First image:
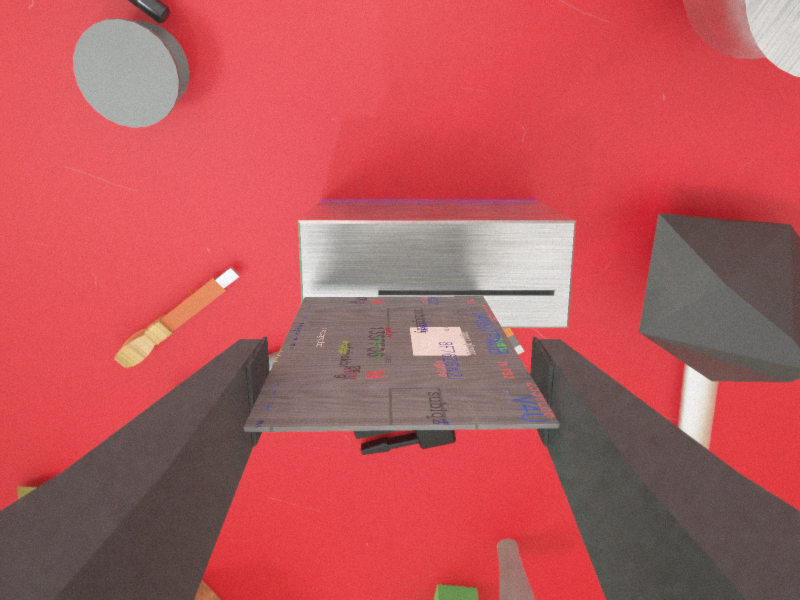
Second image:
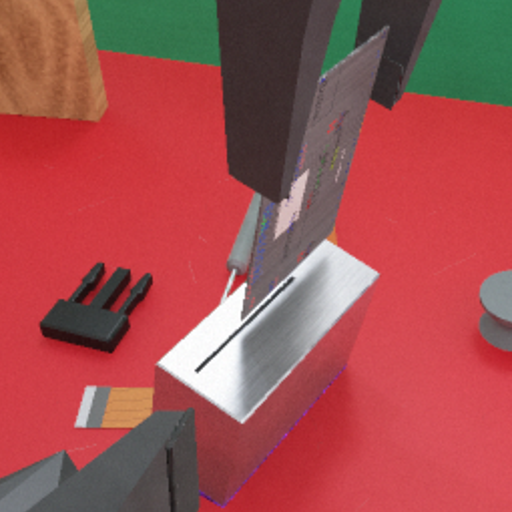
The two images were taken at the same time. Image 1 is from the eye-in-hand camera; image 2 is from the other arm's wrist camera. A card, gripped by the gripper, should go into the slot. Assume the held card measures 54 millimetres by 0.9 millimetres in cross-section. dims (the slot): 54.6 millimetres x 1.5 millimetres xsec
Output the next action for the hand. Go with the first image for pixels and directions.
Move the card 22.4 mm right. Then guide it straight in.
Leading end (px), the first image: (394, 297)
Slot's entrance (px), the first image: (466, 293)
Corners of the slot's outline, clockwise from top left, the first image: (381, 290), (551, 290), (551, 295), (381, 295)
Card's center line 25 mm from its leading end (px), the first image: (395, 322)
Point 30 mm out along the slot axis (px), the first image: (477, 321)
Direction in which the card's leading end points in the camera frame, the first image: [-0.03, -0.26, 0.96]
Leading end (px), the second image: (288, 274)
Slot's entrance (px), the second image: (247, 321)
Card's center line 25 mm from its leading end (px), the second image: (300, 224)
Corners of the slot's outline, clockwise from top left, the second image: (195, 368), (291, 276), (294, 279), (199, 371)
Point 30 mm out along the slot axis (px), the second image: (260, 261)
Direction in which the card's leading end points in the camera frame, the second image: [-0.22, 0.57, 0.79]
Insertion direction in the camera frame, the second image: [-0.23, 0.58, 0.78]
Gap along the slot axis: 5.3 mm
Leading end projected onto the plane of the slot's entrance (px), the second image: (285, 284)
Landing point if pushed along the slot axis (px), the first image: (394, 293)

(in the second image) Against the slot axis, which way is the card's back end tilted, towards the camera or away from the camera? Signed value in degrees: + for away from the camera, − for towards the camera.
-1
